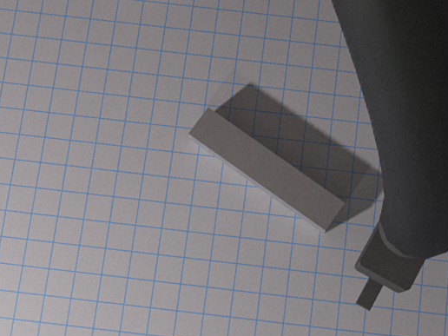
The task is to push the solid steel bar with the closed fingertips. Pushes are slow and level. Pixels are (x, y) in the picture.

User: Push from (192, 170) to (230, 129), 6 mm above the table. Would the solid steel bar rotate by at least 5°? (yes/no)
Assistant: yes
